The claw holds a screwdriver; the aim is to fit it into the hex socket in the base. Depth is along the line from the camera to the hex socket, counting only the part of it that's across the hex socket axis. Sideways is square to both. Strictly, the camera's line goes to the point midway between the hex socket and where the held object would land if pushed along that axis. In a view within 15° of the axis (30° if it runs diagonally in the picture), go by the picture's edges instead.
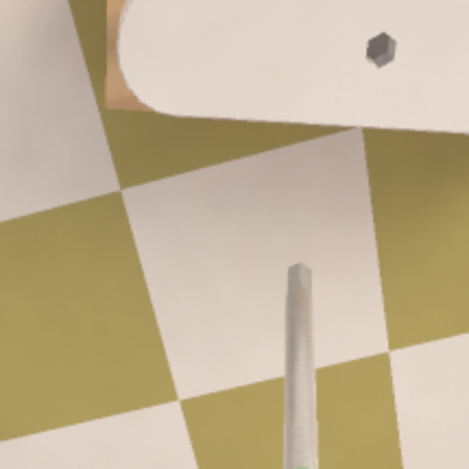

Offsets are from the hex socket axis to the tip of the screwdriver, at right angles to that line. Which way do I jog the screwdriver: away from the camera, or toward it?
toward

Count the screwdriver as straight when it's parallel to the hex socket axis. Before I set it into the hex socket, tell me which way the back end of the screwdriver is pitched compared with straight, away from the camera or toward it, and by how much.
Away from the camera by 2°

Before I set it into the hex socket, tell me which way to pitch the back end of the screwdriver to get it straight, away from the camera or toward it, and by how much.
Toward the camera by 2°

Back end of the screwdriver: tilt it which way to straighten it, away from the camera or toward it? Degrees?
Toward the camera, 2°

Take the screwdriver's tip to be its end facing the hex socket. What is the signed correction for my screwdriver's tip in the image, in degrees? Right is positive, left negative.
-7°

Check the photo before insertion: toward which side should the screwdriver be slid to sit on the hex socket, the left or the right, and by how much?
The right, 28.5 mm

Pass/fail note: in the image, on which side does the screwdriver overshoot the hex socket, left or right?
Left

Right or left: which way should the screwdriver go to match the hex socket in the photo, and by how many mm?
Right, 28.5 mm
